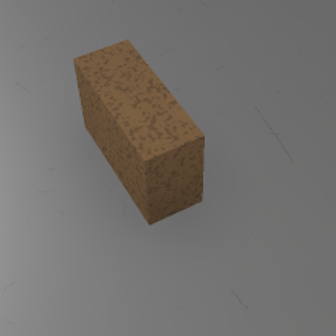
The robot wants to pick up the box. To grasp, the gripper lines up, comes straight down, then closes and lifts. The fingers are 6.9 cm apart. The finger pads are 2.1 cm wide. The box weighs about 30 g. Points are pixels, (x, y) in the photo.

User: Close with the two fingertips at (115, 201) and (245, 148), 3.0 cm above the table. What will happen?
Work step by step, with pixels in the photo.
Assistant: Way in: clear.
The fingers overlap it by 2.0 cm from their tips.
Width at the pads: 3.0 cm
Once gripped, the pads press on it head-on.
Weight: about 30 g
Center of mass: (138, 130), 3.6 cm horizontally from the middle of where it's gripped
The pads can hold that.
Answer: It's held firmly, and lifts cleanly.
